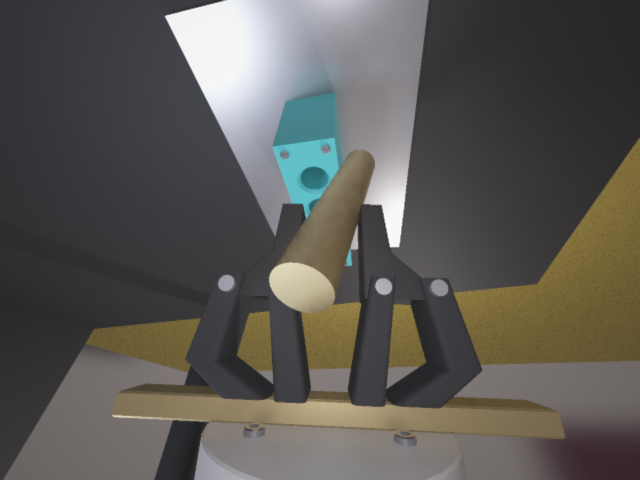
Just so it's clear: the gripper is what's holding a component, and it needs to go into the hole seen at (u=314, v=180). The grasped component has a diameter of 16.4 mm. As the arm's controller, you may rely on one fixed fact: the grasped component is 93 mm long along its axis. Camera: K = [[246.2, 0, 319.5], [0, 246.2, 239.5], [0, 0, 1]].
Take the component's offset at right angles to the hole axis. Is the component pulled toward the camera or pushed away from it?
pulled
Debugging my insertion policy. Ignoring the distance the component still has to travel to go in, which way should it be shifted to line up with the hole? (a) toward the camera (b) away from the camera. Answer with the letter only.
b
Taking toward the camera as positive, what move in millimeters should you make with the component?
-17.7 mm
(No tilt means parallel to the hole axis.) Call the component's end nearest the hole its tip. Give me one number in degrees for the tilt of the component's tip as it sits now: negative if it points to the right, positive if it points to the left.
-13.0°
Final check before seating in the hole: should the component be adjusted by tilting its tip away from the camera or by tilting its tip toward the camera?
It should be adjusted by tilting its tip 16.7° toward the camera.
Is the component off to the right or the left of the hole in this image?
The right
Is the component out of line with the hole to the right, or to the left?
right
